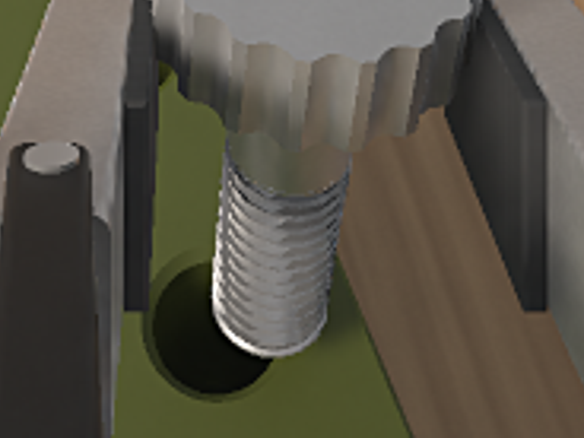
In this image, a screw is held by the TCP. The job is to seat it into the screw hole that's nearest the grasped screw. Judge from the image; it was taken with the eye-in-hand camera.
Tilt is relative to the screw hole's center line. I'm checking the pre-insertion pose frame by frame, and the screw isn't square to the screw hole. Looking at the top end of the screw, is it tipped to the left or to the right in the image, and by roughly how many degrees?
To the right, about 3°

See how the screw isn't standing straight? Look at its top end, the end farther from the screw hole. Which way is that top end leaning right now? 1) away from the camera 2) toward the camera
1

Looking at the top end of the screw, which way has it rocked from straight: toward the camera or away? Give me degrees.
Away from the camera, 7°

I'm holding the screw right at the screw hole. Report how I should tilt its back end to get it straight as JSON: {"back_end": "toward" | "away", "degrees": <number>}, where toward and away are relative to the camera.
{"back_end": "toward", "degrees": 7}

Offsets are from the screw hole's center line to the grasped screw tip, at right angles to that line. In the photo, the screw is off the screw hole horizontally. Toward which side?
The right side

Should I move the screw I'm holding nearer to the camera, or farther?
I should move it nearer.
